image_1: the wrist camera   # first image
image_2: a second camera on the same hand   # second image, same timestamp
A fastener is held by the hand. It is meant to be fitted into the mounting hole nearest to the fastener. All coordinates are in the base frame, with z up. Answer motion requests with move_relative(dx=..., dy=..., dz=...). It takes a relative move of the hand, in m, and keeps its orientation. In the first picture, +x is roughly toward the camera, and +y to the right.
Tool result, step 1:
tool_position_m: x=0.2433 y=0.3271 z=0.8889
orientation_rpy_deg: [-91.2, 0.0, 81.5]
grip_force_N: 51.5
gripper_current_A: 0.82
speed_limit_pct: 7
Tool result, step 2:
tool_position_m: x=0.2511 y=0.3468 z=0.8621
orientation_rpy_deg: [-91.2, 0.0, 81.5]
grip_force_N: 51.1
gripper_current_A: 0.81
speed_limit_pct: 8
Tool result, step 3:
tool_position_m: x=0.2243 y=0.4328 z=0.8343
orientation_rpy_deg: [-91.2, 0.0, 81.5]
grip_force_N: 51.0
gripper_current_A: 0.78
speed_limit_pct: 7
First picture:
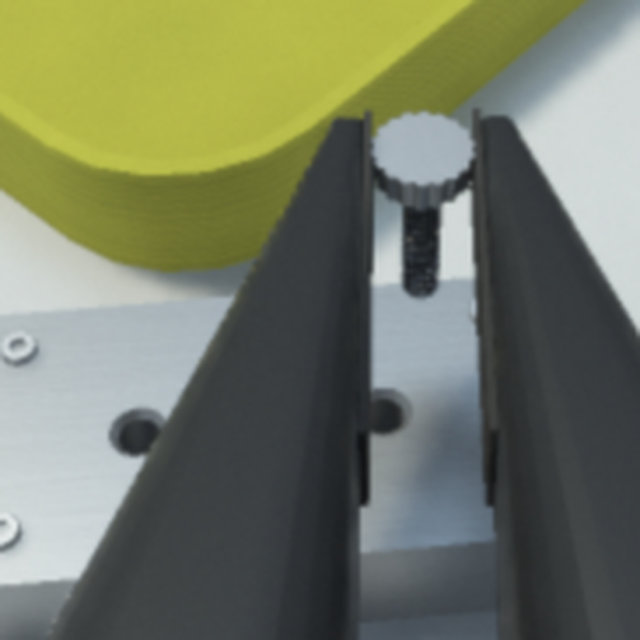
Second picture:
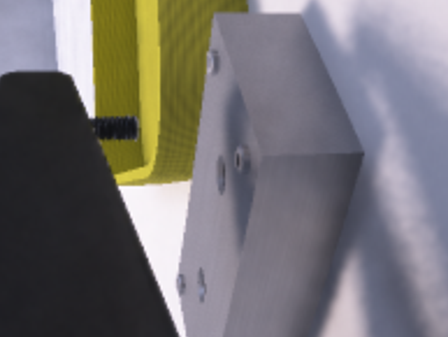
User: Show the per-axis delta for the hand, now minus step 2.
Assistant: x=-0.0268 y=0.0860 z=-0.0278
